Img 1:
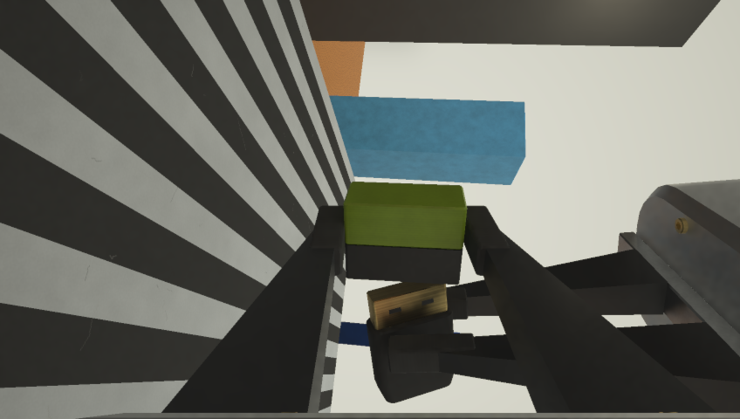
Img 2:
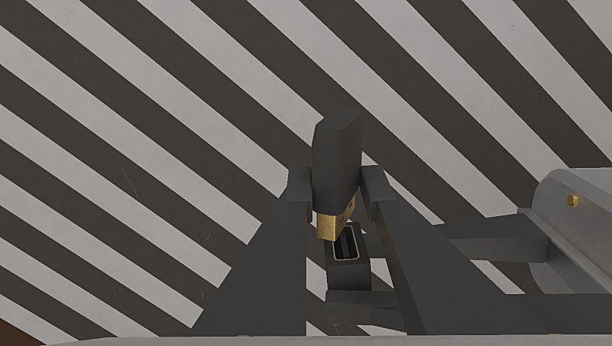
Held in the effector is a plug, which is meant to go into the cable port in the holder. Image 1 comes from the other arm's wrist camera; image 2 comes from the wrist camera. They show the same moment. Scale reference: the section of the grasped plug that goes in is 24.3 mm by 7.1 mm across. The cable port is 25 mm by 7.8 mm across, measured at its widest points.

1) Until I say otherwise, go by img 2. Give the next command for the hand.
Tilt the plug's rear end 5.3° left and 7.0° away from the camera, pivoting on its tip. Turn it 22.1° counterclockwise, as seen from its rear end. Shift the plug 2 mm right and 1 mm away from the camera. Then push it straight in.

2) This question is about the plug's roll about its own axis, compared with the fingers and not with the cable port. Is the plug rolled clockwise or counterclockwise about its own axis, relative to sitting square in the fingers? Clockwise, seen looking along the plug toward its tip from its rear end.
clockwise

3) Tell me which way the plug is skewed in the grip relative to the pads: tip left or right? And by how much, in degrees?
0.0°
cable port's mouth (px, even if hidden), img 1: [402, 266]
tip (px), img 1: [406, 286]
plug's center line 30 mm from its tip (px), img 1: [414, 364]
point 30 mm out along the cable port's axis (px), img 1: [400, 342]
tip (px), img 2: [336, 221]
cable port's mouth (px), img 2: [343, 241]
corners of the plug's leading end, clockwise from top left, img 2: [337, 204], [355, 207], [335, 242], [315, 237]
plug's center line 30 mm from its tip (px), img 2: [338, 144]
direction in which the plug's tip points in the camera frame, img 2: [0.01, 0.91, 0.42]
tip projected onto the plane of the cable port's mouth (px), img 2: [338, 243]
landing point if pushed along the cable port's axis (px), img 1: [407, 262]

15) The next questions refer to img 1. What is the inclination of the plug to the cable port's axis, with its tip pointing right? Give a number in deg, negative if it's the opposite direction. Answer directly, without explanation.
-7.1

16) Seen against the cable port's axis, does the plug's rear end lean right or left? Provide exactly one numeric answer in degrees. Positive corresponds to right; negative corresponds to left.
7.1

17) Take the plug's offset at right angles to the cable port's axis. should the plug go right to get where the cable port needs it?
no
